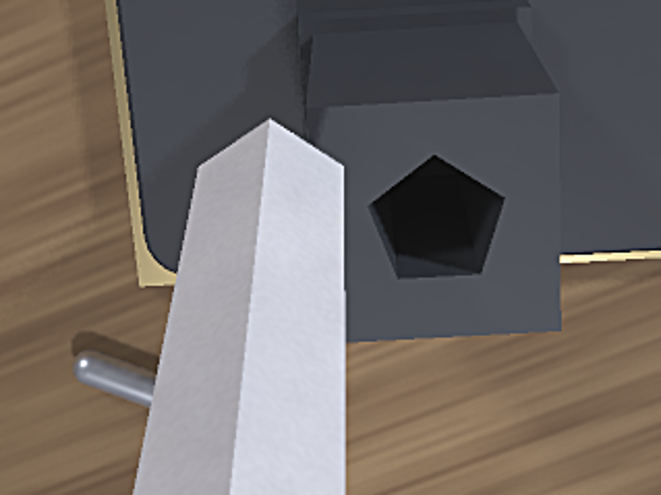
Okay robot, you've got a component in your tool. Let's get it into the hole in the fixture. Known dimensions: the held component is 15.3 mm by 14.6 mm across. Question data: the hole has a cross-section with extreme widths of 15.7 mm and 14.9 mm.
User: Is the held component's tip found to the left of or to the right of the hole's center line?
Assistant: left

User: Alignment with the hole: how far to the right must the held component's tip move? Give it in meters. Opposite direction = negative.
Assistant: 0.018
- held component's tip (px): (271,187)

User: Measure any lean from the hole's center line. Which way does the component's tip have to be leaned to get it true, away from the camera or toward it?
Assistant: Away

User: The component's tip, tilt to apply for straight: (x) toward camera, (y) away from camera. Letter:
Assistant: y
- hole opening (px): (437,222)
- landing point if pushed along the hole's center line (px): (275,162)
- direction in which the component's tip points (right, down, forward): [0.00, -0.49, 0.87]

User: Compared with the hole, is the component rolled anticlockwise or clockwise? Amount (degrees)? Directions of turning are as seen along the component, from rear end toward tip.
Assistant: 4 degrees clockwise

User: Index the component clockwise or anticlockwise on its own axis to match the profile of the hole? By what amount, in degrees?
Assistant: 4 degrees anticlockwise

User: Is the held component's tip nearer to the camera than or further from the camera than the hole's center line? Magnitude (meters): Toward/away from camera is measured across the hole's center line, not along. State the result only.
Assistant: 0.008 m nearer
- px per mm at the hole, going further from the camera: 8.2
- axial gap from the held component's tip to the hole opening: 0.009 m
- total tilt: 10 degrees
